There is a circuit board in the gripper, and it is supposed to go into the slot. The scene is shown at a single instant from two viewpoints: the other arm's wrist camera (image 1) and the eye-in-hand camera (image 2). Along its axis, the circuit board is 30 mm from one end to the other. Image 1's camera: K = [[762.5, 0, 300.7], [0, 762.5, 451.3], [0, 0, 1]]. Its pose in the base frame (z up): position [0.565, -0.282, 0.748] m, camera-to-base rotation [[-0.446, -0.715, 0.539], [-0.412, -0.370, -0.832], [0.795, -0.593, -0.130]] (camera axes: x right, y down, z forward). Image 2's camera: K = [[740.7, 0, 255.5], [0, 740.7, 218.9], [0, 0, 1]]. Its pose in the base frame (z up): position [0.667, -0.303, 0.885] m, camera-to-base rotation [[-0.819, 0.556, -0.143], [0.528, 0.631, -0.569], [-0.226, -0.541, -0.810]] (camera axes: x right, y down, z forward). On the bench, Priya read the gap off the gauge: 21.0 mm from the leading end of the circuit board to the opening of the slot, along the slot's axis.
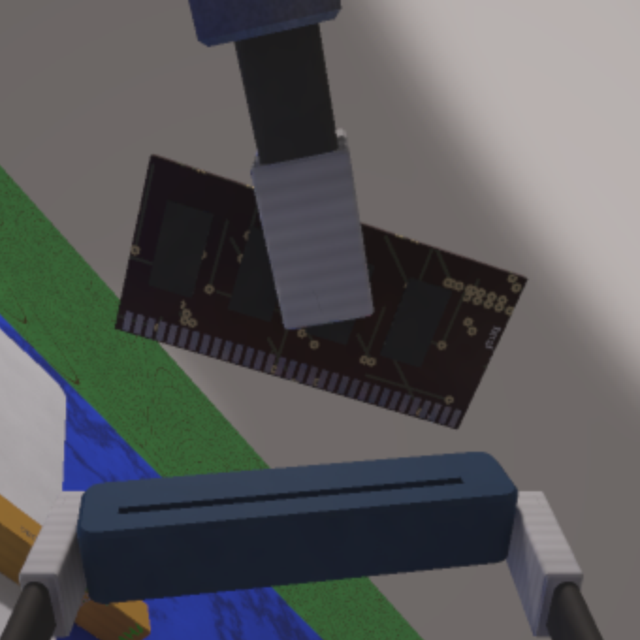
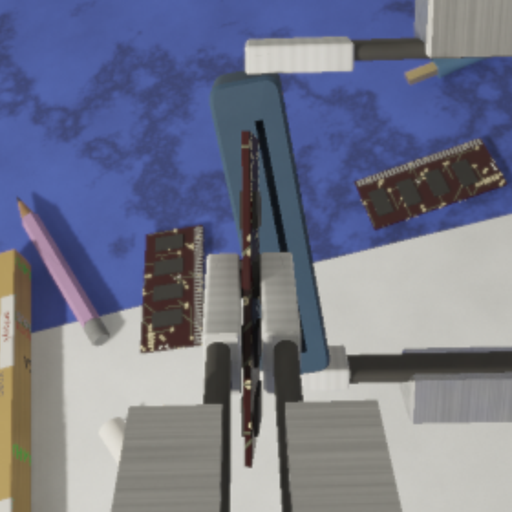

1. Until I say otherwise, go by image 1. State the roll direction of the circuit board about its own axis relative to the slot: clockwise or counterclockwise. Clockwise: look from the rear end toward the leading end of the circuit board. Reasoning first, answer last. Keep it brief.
Across its leading end, its midline runs from (121, 329) to (451, 426)
Matched to the slot, that would run from (117, 341) to (444, 413)
So it's rolled about 10° clockwise
Answer: Clockwise
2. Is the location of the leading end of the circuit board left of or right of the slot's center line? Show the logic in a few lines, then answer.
Leading end at (291, 379), slot at (295, 495)
Gap along the axis ≈ 21.0 mm
Pushed straight in, it lands at (292, 476)
Its miss has a component of 3.3 px left
Scale that way ≈ 5.16 px/mm
Offset = 3.3 / 5.16 = 0.6 mm
Answer: Left
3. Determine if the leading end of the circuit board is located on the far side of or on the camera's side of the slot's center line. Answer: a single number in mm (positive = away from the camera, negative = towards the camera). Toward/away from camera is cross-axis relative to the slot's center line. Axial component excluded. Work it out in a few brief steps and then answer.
Image 1: leading end at (291, 379), slot at (295, 495)
Image 2: leading end at (256, 280), slot at (282, 243)
Let g be the gap along the axis, d the offset away from image 1's camera, and s the offset to the right in image 1
s ≈ -0.6 mm
In image 1 it looks 21.1 mm out along the axis: 0.83 g + 0.56 d = 21.1
In image 2 it looks -6.7 mm across the axis (right is positive): -1.0 d + 0.03 s = -6.7
Solving: g = 20.9 mm, d = 6.7 mm
Answer: 6.7
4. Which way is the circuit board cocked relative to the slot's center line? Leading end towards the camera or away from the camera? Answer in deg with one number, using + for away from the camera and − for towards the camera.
-2
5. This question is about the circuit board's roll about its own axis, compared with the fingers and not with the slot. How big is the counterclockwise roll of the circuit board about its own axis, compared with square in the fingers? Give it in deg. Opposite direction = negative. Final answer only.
-1
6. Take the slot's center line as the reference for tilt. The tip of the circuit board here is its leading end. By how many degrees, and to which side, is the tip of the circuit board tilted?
18° to the left
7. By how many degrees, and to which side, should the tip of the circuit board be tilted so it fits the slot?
18° to the right
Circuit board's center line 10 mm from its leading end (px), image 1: (308, 330)
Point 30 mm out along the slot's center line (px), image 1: (295, 348)
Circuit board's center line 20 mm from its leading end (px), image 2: (250, 293)
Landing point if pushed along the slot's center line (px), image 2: (256, 246)
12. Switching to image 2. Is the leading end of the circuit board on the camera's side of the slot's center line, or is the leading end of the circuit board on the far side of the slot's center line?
Far side
